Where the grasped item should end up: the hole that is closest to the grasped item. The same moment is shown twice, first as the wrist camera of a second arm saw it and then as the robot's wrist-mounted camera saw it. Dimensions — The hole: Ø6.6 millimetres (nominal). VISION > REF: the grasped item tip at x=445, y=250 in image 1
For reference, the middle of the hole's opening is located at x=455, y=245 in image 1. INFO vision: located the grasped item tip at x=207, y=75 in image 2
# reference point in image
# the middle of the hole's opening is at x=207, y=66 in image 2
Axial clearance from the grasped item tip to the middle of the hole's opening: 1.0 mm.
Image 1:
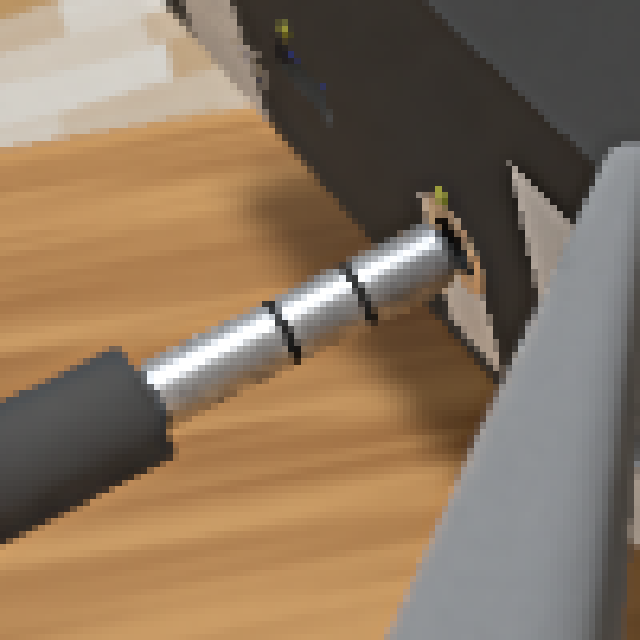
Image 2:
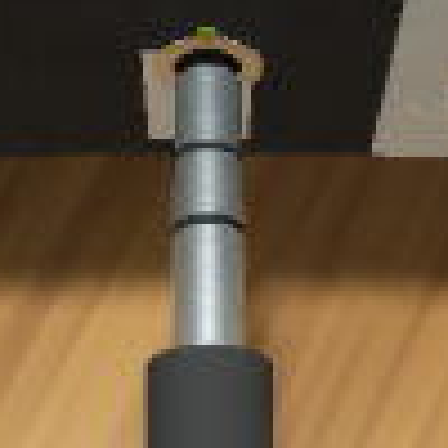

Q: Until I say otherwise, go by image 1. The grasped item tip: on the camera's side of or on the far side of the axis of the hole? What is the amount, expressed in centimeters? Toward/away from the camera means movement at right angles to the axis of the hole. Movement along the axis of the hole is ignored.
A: 0.00 cm
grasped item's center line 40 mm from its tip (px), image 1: x=37, y=456
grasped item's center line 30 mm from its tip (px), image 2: x=209, y=366
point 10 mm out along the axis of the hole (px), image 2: x=207, y=156
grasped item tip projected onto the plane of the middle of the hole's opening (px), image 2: x=207, y=66
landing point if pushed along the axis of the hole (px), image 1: x=455, y=245
